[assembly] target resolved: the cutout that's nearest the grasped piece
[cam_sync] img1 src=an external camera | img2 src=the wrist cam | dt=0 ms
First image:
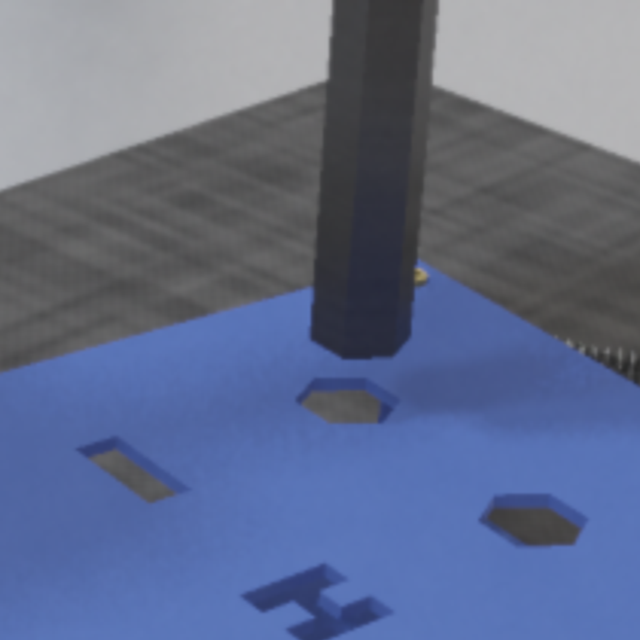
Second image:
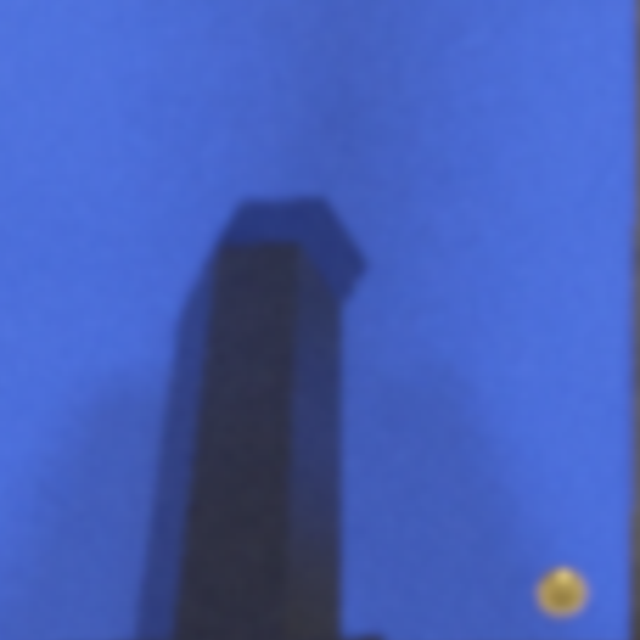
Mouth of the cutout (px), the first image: (348, 400)
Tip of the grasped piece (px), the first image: (360, 340)
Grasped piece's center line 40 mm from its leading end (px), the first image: (385, 15)
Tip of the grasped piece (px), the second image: (261, 307)
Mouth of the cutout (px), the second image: (285, 266)
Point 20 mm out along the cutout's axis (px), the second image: (270, 374)
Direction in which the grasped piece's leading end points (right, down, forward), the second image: [-0.04, -0.39, 0.92]
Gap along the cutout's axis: 8.7 mm
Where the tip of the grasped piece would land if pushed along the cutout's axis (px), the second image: (268, 262)
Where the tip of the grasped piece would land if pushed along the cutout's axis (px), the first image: (353, 405)

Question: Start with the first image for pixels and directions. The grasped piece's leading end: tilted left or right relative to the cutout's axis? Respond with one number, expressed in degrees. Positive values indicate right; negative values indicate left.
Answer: 1

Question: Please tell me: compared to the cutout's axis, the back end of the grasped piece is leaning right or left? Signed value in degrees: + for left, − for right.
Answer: 1

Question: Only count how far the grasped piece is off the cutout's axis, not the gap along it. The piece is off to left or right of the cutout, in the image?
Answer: Right

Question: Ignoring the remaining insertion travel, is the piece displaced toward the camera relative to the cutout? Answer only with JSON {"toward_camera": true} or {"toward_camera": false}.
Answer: {"toward_camera": true}

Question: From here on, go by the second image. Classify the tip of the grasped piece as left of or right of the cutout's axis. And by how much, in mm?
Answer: Left, 1.4 mm

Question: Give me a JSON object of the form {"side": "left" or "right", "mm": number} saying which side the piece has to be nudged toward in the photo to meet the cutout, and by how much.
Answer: {"side": "right", "mm": 1.4}
